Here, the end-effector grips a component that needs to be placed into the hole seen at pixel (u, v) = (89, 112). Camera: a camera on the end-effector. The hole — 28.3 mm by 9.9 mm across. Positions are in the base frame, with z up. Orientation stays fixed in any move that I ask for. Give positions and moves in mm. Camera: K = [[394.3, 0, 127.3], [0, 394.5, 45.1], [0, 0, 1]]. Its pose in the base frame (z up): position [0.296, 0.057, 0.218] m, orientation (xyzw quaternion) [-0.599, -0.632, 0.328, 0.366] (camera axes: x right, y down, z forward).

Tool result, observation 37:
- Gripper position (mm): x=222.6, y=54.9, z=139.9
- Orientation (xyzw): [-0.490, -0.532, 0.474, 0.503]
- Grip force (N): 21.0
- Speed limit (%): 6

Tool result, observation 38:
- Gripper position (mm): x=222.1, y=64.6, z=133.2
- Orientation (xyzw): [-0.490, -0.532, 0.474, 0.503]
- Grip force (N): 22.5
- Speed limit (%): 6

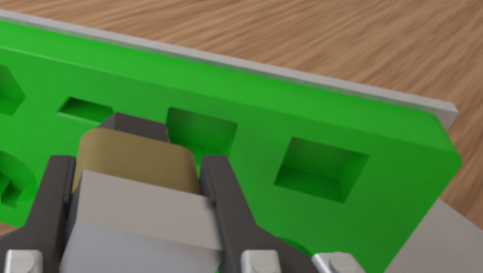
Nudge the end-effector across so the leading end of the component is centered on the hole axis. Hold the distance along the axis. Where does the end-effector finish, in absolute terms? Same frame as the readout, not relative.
x=215.3, y=40.3, z=109.6
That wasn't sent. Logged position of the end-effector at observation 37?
x=222.6, y=54.9, z=139.9
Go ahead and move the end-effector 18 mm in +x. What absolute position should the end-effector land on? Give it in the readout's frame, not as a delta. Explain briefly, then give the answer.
Now at x=222.1, y=64.6, z=133.2
Move by x=18.0, y=0.0, z=0.0
x: 222.1 + 18.0 = 240.1
y: 64.6 + 0.0 = 64.6
z: 133.2 + 0.0 = 133.2
Final answer: x=240.1, y=64.6, z=133.2
